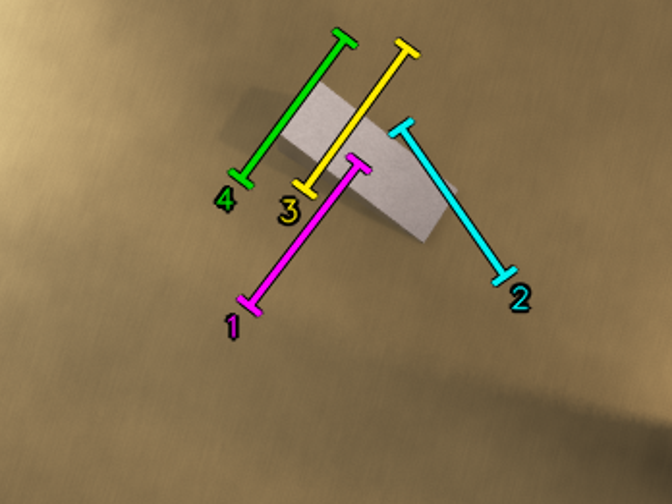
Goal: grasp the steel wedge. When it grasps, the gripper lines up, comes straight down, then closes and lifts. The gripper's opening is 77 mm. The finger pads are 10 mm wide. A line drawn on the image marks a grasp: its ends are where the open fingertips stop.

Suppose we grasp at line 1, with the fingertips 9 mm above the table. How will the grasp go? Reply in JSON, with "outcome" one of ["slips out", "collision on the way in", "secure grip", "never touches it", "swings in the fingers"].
{"outcome": "collision on the way in"}
